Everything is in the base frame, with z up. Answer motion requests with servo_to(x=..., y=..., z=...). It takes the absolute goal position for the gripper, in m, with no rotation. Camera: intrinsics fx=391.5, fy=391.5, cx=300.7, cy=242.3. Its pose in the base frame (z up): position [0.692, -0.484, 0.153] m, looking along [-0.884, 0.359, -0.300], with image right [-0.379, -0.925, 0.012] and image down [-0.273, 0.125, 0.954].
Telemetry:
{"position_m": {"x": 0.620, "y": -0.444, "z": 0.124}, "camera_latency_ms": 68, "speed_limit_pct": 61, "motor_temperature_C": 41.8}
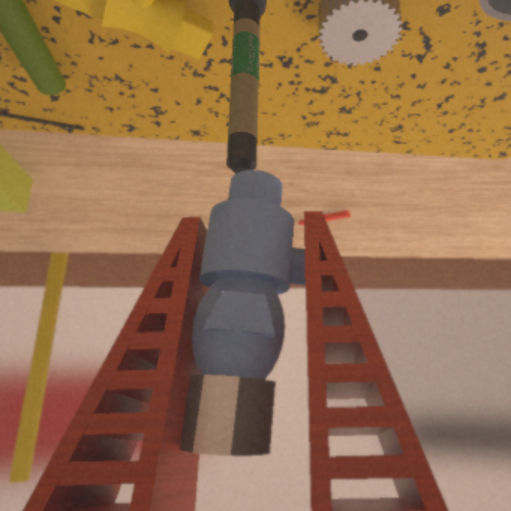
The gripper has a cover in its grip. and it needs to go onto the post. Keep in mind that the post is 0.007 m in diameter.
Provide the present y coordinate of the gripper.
-0.444

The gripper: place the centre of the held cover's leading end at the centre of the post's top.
servo_to(x=0.621, y=-0.440, z=0.121)

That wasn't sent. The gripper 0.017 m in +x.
servo_to(x=0.637, y=-0.444, z=0.124)
